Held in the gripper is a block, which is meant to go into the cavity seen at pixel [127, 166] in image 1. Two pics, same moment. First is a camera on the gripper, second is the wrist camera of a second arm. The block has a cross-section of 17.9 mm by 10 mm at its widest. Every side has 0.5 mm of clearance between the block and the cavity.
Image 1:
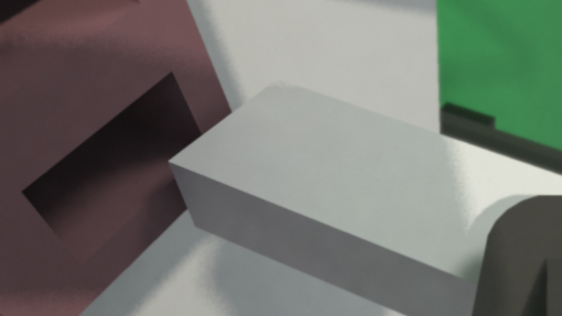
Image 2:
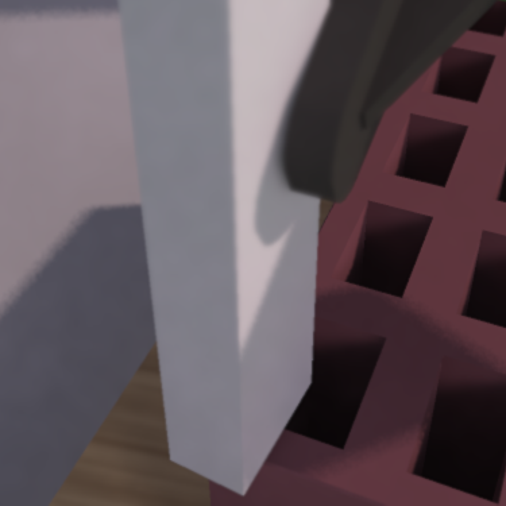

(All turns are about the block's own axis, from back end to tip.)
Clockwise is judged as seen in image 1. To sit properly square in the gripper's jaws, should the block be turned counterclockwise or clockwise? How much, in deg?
Counterclockwise, 5.4 degrees
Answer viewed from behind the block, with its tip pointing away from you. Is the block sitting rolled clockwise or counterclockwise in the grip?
Clockwise
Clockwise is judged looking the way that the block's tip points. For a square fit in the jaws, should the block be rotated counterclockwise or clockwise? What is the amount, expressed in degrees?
Counterclockwise, 5.4 degrees
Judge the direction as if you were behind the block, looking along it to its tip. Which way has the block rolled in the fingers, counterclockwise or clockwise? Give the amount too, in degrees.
Clockwise, 5.4 degrees
